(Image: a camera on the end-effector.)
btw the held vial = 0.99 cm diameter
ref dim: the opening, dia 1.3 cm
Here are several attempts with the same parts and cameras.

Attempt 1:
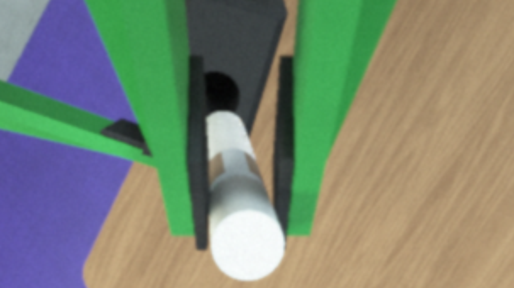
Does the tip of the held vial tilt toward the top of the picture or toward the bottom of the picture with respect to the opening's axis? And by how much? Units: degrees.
down, 5°

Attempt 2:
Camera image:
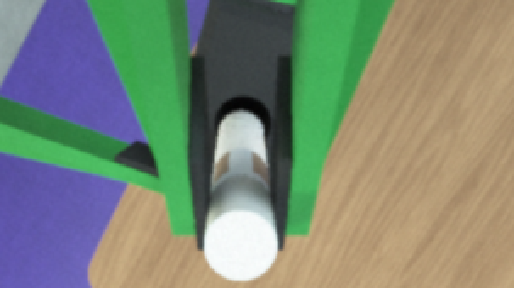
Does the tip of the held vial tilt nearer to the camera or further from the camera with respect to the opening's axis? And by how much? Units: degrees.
further, 6°

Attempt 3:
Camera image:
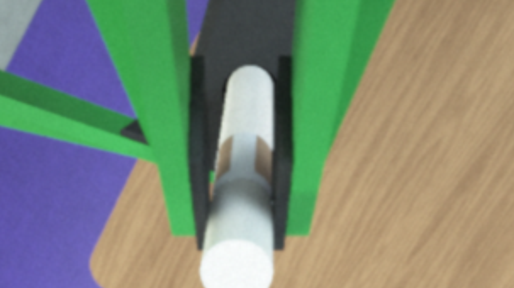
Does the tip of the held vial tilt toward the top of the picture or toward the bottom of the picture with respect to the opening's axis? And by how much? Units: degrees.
up, 3°

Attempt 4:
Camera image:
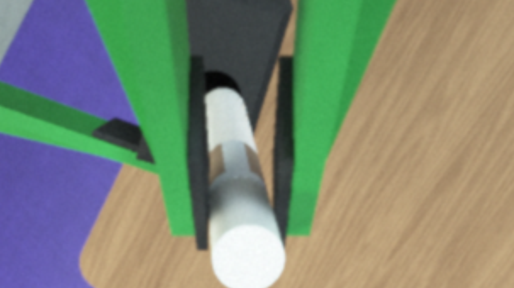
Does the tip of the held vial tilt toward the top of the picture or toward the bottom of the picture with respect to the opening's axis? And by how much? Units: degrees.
down, 2°

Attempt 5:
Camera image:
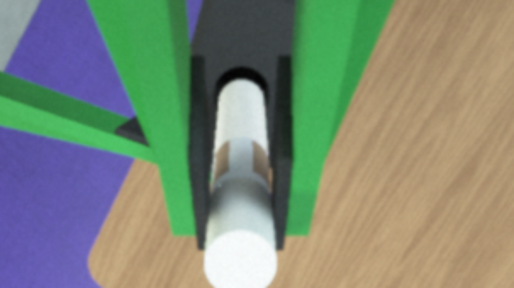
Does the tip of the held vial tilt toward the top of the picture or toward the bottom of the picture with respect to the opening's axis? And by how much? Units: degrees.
0°

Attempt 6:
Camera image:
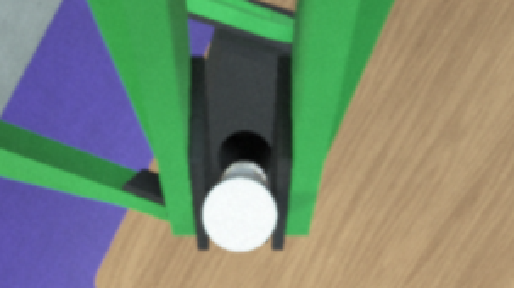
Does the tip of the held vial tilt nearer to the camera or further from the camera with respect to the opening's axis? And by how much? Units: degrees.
further, 17°
